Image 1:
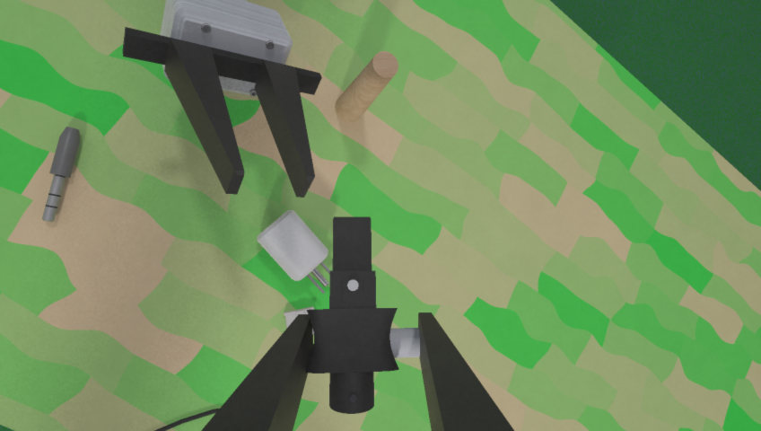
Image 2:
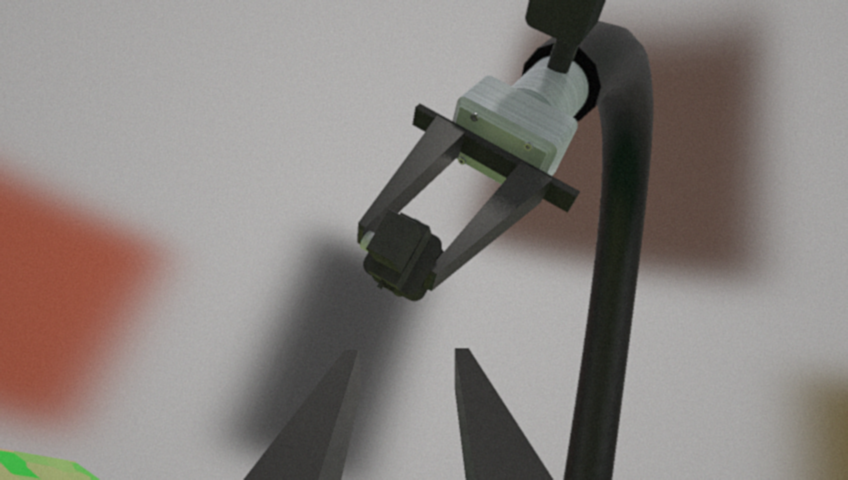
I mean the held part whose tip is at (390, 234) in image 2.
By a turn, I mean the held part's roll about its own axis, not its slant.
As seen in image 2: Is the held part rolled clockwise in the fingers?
no
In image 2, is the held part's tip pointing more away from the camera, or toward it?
toward
